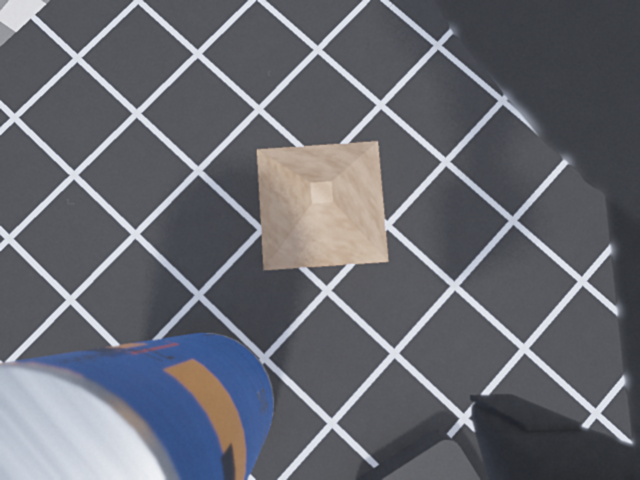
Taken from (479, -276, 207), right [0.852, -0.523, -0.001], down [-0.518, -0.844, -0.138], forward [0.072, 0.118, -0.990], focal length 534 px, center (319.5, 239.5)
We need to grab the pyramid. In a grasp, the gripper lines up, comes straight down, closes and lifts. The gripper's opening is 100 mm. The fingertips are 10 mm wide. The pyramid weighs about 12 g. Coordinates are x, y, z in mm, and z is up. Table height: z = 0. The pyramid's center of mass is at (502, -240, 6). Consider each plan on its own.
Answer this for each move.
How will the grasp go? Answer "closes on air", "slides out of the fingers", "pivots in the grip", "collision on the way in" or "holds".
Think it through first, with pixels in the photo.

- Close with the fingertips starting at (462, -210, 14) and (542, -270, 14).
Open fingertips: (188, 186) and (457, 210)
Their height above the table: 14 mm
Way in: clear.
The fingers overlap it by 8 mm from their tips.
They meet a corner or a slope.
That's too steep for friction to hold.
Answer: slides out of the fingers

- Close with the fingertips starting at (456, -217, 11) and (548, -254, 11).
Open fingertips: (183, 211) and (445, 168)
Their height above the table: 11 mm
Way in: clear.
The fingers overlap it by 11 mm from their tips.
They meet a corner or a slope.
That's too steep for friction to hold.
Answer: slides out of the fingers
